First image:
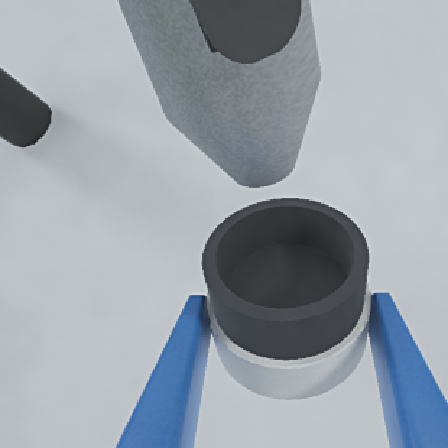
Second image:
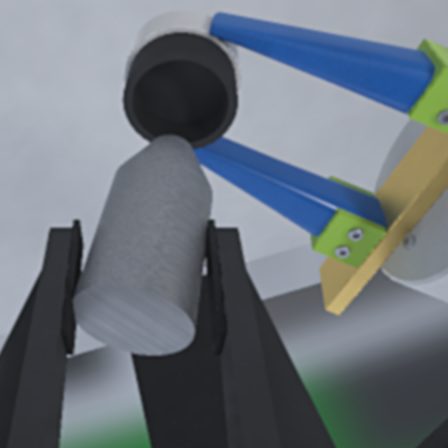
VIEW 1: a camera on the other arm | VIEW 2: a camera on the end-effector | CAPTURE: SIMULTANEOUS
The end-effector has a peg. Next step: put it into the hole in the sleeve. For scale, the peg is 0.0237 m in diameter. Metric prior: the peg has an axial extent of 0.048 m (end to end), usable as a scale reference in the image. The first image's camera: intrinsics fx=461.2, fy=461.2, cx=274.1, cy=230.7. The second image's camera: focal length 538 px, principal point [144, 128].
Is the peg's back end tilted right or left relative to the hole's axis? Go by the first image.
Left

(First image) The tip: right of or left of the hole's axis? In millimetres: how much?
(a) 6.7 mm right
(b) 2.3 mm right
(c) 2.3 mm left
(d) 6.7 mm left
c

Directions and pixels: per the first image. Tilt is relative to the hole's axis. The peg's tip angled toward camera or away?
toward

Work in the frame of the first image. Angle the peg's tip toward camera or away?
away

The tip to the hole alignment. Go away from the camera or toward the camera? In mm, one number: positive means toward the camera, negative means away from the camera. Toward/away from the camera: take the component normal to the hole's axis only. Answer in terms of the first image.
0.5

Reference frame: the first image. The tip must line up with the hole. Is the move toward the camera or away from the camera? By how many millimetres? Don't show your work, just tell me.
Toward, 0.5 mm
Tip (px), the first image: [264, 168]
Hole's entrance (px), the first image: [284, 251]
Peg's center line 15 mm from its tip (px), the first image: [240, 83]
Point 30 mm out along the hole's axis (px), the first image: [274, 115]
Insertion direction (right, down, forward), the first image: [0.07, 0.72, 0.69]
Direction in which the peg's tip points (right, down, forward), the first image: [0.22, 0.74, 0.64]
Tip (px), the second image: [171, 150]
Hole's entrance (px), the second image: [179, 103]
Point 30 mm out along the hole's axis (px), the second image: [174, 168]
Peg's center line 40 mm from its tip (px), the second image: [139, 286]
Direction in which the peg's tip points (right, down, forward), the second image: [0.20, -0.64, 0.74]
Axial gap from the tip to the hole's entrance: 20.0 mm
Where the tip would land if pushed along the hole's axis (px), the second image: [175, 110]
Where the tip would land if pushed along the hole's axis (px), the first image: [272, 250]
